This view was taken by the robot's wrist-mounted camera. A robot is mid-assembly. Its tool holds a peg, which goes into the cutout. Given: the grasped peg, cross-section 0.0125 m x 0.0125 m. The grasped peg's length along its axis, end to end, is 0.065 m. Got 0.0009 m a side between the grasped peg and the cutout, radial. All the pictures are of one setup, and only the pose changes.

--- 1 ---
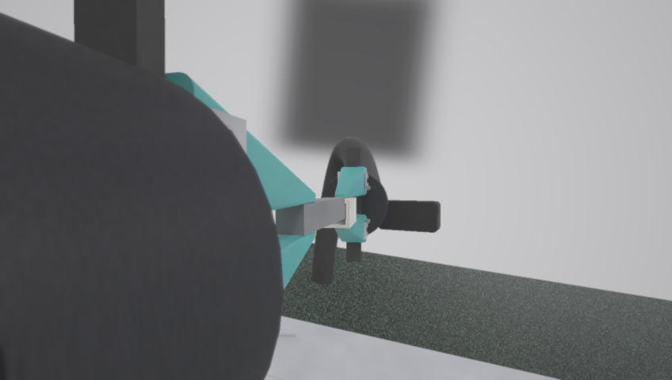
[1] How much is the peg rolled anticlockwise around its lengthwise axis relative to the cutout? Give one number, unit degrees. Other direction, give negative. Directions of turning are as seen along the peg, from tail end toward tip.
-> 0.7

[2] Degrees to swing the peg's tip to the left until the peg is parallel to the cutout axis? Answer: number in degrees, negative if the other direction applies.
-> 6.8

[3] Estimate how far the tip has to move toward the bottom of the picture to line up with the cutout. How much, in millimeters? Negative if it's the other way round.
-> 6

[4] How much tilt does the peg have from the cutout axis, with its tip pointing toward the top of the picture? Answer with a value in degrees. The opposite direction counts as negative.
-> 0.4

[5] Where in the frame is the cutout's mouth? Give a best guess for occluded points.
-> (335, 214)

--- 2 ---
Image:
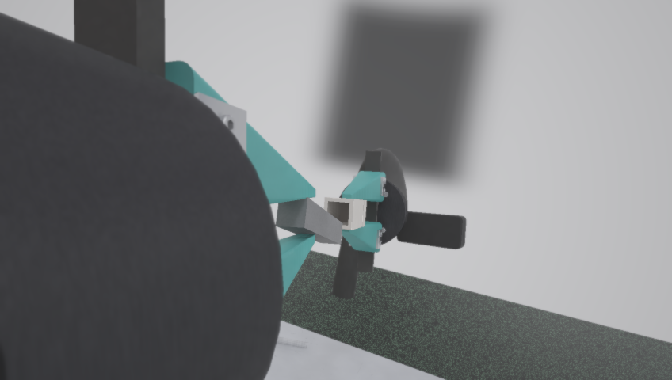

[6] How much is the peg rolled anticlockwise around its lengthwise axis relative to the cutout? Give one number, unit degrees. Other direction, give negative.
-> 2.5

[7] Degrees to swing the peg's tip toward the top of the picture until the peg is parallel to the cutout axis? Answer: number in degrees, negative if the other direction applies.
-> 11.5

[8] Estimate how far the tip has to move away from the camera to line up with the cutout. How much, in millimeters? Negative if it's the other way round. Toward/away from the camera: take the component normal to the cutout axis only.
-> -2

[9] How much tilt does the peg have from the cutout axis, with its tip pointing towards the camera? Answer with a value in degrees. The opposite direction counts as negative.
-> -3.6

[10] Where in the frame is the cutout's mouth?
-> (337, 213)

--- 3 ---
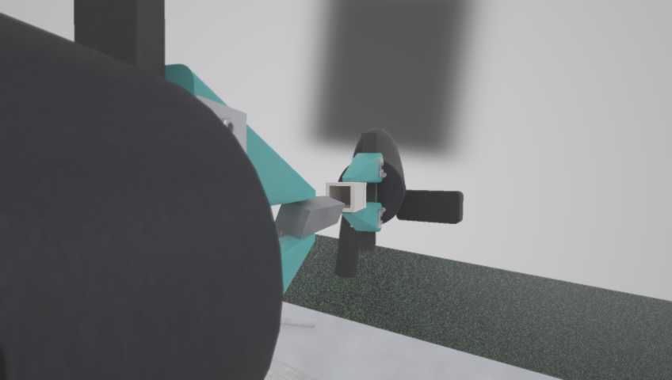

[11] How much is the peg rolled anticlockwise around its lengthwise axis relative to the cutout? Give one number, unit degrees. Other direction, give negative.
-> -20.6

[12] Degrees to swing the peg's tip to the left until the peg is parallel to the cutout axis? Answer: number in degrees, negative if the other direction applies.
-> -1.0

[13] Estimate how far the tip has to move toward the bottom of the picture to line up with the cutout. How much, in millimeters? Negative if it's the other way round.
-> -7

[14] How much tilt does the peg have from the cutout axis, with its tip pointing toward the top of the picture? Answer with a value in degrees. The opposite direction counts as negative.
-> -0.9

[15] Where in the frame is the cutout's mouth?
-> (339, 196)

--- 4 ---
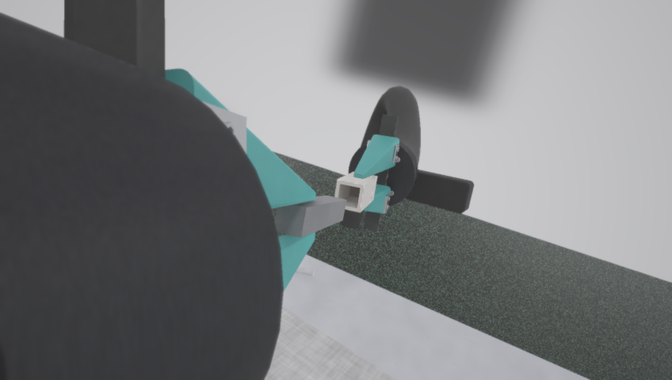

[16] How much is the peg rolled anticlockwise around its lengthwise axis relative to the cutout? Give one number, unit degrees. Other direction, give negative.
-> -0.5

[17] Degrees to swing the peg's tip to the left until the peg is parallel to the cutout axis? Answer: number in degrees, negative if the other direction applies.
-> -1.6

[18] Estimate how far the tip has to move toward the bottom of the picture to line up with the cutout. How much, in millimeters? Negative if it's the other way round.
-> -2

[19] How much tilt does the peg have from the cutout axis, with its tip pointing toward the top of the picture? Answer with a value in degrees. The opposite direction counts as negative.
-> -8.9

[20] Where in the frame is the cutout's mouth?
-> (348, 196)

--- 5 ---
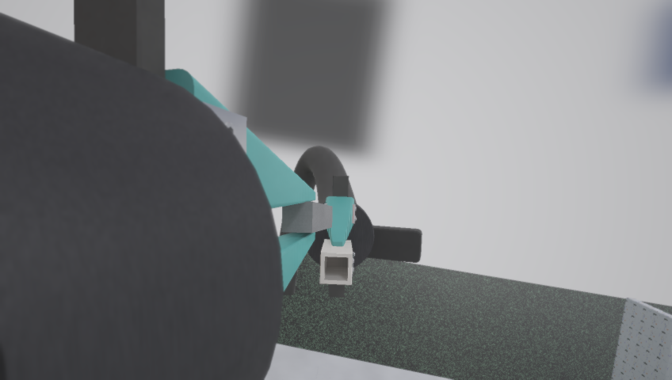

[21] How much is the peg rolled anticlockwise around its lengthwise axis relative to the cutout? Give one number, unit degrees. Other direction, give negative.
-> 1.3

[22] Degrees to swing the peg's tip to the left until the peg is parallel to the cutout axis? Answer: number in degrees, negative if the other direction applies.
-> 5.3

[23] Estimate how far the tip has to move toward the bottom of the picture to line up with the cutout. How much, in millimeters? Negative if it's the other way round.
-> 32

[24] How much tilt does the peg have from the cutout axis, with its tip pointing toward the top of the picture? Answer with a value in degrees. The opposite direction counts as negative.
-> -6.1

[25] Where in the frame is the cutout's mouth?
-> (336, 268)

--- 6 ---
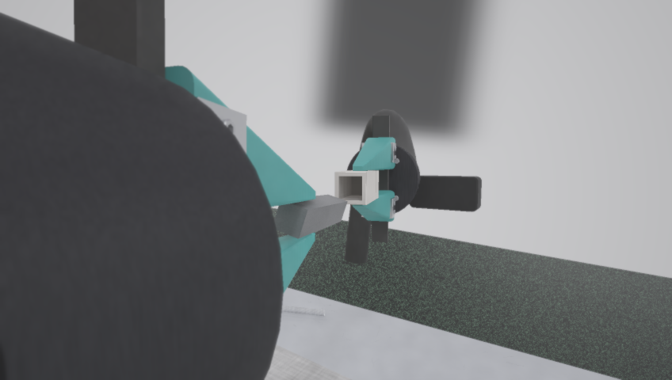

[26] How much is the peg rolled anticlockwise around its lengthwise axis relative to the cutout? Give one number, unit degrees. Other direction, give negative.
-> -17.4

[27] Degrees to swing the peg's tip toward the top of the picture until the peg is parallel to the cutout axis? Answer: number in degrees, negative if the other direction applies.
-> 2.9

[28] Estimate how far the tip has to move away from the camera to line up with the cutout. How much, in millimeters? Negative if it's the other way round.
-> -13

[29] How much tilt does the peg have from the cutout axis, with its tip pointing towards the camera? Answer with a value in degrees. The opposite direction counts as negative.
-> -1.3

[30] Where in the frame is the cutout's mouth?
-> (350, 188)

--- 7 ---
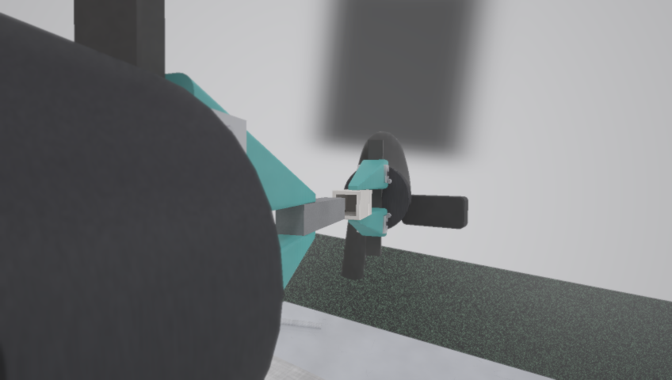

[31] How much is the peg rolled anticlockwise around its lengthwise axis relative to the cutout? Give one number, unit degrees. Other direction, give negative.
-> 0.0

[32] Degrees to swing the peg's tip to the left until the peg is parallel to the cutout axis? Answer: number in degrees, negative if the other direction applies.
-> 0.0

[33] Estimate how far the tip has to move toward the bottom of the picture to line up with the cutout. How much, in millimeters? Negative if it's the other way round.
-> 0

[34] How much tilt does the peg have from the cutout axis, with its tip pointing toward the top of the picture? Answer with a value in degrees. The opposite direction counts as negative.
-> 0.0

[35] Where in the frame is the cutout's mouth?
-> (345, 205)

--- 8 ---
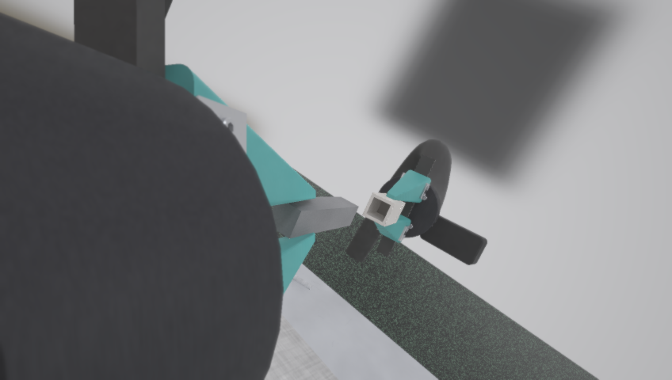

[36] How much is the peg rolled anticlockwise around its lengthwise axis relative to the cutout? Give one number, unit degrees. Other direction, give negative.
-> -0.9

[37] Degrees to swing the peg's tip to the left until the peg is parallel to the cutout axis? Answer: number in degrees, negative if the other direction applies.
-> 3.0

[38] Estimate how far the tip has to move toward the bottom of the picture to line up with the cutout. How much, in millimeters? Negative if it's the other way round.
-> 1

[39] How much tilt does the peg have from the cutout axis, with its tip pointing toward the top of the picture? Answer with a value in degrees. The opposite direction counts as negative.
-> 0.5

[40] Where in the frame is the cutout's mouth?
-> (378, 209)
